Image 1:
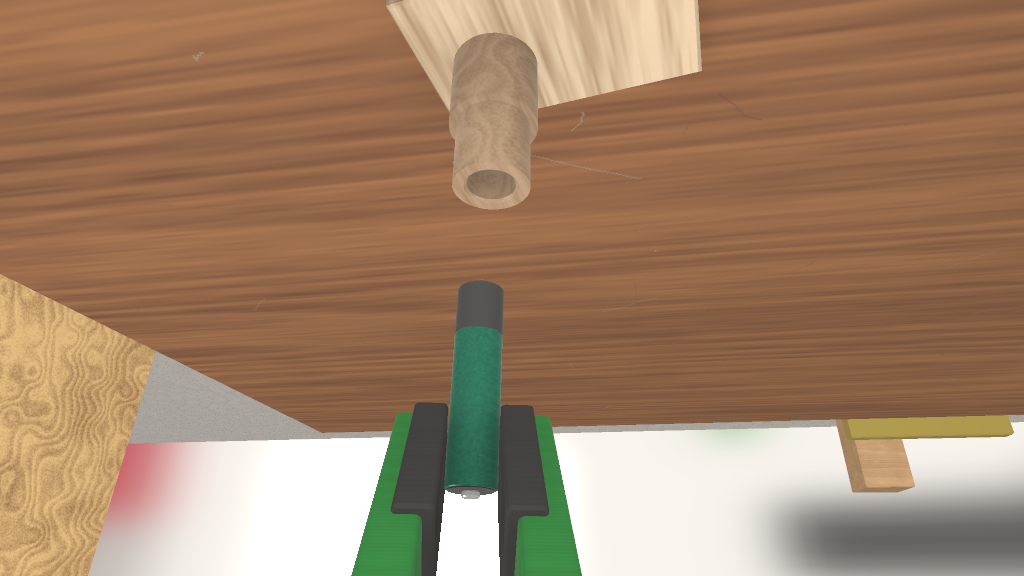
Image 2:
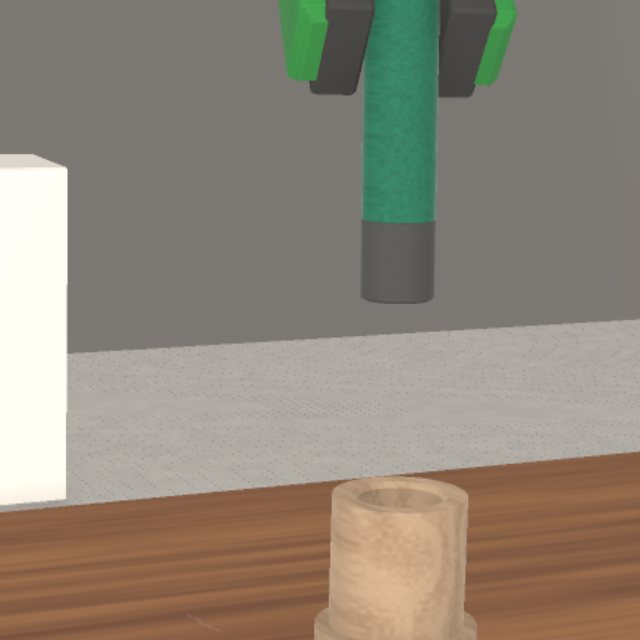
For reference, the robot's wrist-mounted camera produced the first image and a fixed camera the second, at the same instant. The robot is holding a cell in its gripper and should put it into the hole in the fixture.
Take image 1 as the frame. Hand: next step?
Move the cell 1.5 mm right. Then slide it straight in.
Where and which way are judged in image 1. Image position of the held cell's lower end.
(481, 290)
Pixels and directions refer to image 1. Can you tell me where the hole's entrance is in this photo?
(491, 187)
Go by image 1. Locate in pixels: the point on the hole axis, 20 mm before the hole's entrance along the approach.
(488, 256)
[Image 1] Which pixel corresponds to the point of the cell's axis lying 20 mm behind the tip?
(476, 373)
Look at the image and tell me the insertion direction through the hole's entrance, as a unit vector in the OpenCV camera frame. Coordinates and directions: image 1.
[0.01, -0.90, 0.45]
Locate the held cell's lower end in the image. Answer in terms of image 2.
(397, 299)
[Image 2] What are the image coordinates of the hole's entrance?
(400, 494)
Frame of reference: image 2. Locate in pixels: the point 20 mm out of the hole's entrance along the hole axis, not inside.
(404, 358)
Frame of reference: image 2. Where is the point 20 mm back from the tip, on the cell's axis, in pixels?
(399, 157)
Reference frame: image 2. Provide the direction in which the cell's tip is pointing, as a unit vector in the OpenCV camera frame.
[-0.02, 0.99, 0.13]
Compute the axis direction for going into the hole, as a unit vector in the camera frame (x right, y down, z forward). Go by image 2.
[-0.04, 0.99, 0.16]
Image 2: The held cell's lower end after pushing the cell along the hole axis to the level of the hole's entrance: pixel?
(390, 495)
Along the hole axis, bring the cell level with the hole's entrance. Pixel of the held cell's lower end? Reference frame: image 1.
(485, 188)
